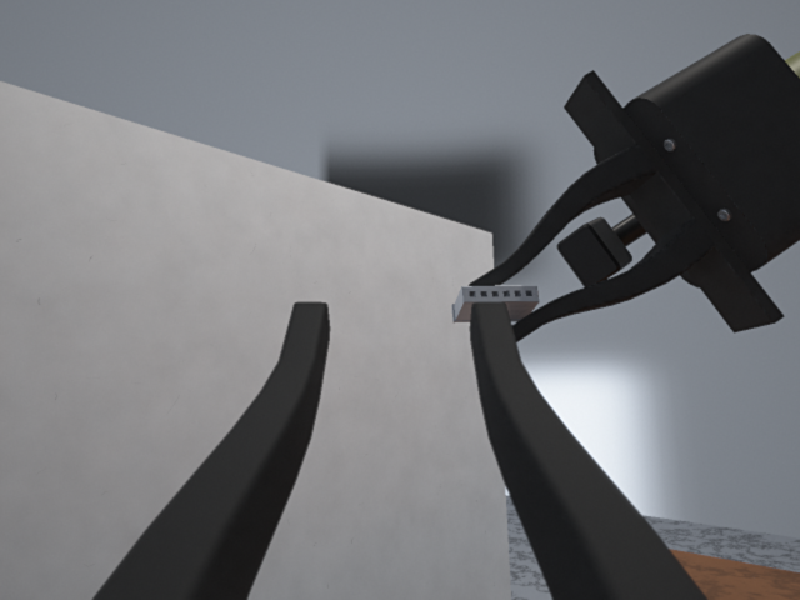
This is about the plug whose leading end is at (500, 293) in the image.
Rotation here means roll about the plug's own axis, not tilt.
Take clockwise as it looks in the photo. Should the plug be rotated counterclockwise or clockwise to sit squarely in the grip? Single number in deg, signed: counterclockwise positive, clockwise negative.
32
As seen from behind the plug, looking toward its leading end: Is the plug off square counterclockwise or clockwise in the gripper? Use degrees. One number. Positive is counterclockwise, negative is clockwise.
32
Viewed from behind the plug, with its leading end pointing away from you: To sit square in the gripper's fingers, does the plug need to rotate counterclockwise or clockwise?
Clockwise
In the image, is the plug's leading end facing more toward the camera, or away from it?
Toward
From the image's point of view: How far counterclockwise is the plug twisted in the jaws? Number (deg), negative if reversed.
-32
